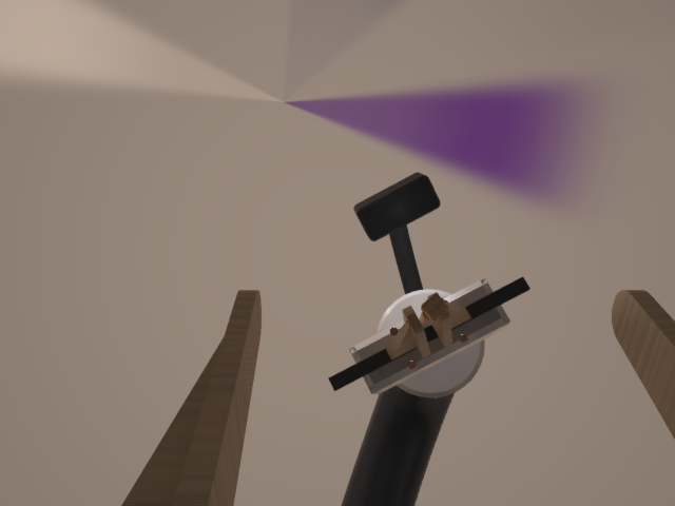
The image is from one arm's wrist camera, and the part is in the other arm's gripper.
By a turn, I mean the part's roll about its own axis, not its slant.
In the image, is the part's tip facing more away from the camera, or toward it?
toward
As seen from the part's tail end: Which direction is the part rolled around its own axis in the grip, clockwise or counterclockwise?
clockwise
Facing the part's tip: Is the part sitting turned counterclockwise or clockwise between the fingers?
counterclockwise
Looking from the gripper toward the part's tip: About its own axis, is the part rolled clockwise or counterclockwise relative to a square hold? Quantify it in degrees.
clockwise, 13.9°
